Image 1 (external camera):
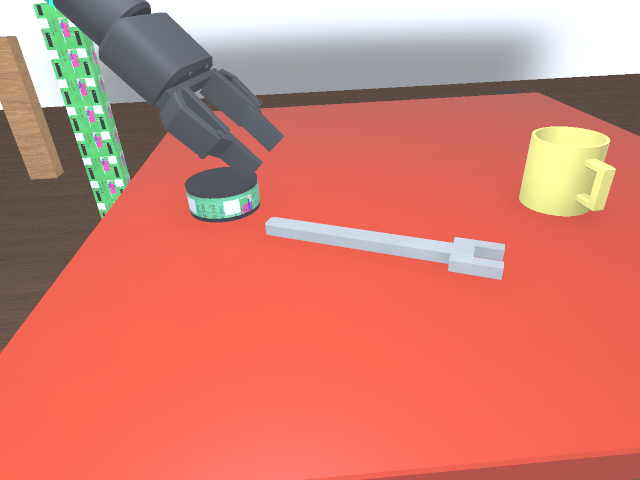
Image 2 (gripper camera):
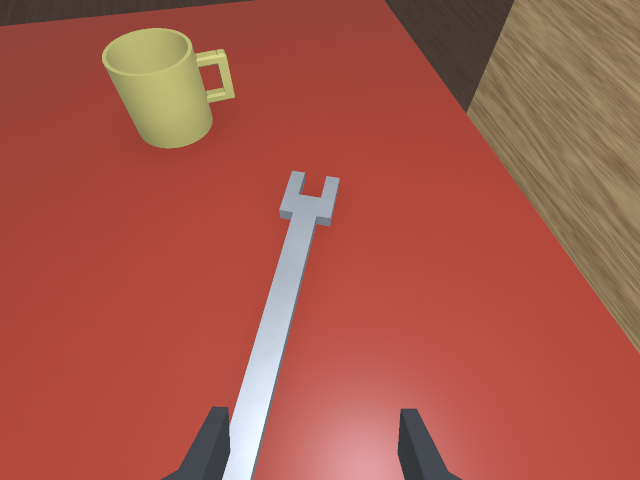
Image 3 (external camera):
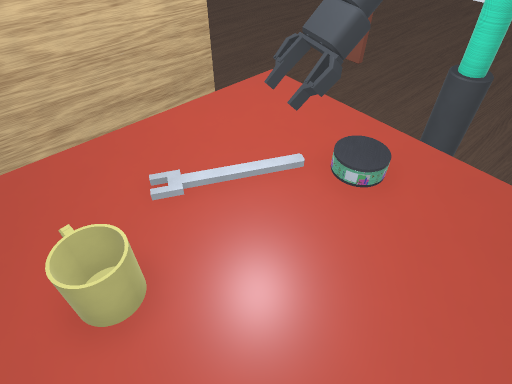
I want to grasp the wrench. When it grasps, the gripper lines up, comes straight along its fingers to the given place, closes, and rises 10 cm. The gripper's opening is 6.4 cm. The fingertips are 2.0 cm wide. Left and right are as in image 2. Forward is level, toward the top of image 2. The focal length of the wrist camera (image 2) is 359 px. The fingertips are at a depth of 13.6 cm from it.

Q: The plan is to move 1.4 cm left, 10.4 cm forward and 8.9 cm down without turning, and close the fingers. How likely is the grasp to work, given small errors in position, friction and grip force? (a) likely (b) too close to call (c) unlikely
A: a
